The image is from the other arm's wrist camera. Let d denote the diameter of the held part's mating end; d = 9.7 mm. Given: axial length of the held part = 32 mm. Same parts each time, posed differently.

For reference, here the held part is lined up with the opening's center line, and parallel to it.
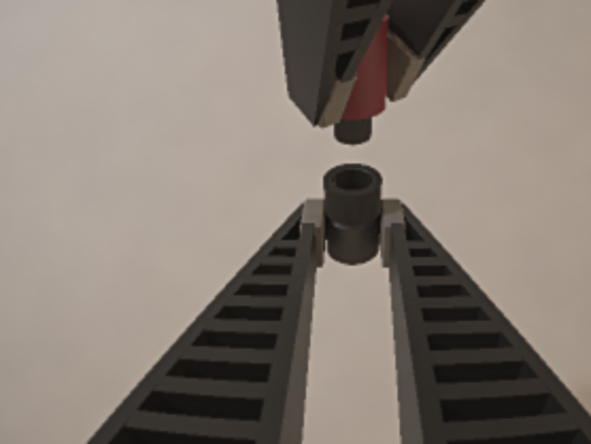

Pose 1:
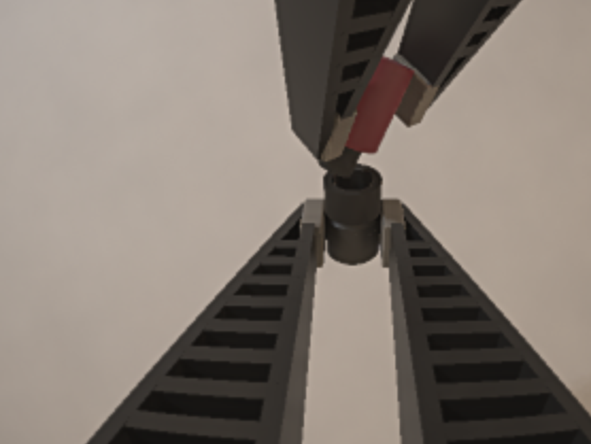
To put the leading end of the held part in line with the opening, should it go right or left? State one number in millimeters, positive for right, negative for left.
4.9

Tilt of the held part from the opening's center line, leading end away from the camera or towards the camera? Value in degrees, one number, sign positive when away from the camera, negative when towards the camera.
-14

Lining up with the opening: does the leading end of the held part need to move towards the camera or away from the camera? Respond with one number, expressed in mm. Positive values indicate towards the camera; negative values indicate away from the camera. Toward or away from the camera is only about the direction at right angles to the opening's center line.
-2.3

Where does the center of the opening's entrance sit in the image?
x=352, y=178

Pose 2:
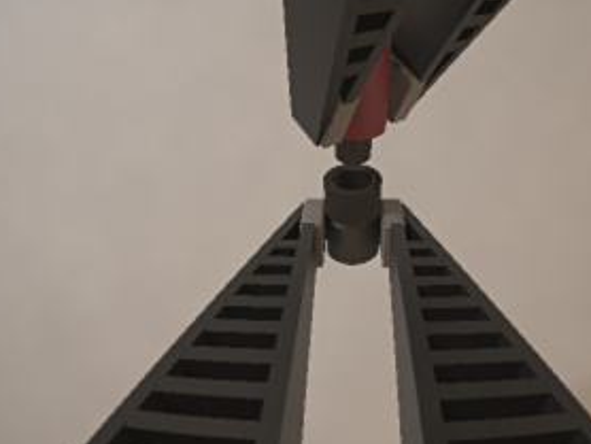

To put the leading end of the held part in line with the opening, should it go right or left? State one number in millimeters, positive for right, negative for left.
0.0

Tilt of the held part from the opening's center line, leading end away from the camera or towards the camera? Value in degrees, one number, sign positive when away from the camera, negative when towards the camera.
-2

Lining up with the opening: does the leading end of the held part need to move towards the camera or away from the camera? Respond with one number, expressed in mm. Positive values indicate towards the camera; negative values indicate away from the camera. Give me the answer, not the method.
-0.1

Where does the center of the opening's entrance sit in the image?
x=352, y=178
